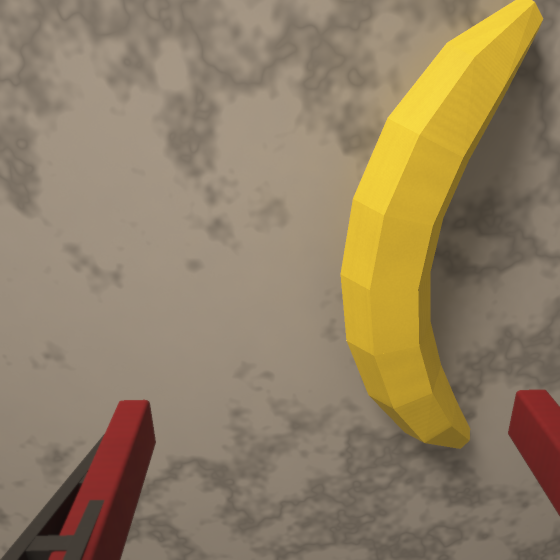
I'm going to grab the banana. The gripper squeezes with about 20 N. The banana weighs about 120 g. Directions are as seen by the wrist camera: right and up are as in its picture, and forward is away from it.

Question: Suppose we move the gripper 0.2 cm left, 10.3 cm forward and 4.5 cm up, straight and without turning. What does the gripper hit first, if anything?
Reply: The banana

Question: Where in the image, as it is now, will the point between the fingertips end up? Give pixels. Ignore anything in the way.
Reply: (301, 233)

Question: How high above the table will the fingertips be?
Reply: 0.8 cm

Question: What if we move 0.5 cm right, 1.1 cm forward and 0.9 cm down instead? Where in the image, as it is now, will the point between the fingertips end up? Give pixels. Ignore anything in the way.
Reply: (350, 442)

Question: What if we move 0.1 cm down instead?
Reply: (332, 420)

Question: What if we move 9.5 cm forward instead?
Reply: (306, 349)

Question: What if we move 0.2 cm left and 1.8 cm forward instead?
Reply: (314, 395)

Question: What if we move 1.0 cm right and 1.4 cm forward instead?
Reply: (371, 399)

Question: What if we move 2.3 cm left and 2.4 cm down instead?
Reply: (212, 536)

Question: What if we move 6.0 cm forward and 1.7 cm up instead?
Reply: (312, 312)

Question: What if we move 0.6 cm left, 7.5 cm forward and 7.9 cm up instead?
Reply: (291, 128)
